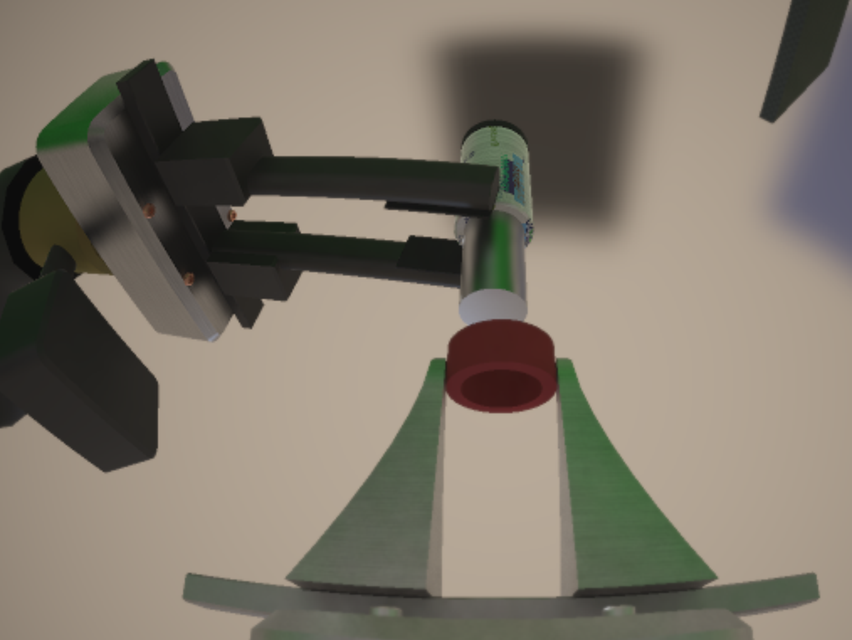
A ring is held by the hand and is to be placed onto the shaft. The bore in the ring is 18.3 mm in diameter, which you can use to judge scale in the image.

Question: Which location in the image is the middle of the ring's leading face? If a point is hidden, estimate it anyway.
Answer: (501, 349)

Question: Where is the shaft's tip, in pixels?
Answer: (493, 311)

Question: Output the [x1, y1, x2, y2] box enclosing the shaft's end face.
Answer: [458, 288, 527, 332]

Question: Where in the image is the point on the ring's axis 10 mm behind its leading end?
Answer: (501, 387)

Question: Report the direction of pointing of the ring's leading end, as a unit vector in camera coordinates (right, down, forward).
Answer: [-0.01, -0.88, 0.47]

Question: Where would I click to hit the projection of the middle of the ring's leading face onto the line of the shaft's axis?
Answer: (492, 362)

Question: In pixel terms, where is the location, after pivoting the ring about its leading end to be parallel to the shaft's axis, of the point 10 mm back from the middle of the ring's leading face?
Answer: (501, 385)

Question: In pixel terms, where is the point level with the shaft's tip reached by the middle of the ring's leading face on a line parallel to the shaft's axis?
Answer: (500, 297)

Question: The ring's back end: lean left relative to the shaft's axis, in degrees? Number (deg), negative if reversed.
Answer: 0

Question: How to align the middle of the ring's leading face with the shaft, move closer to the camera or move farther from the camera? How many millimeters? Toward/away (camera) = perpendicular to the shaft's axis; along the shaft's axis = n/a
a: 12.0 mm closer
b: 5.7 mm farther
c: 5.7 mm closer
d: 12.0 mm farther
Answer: b

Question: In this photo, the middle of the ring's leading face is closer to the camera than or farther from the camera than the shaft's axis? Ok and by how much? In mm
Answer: Closer, 5.7 mm

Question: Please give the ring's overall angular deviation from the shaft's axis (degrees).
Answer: 3°
